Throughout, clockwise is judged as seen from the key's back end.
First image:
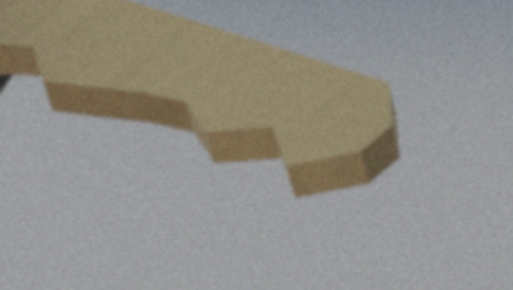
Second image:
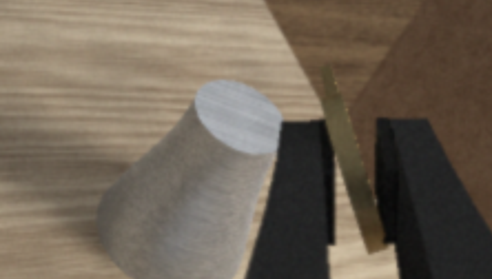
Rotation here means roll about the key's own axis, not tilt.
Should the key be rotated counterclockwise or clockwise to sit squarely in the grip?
clockwise
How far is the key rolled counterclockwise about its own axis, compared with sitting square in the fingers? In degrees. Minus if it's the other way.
17
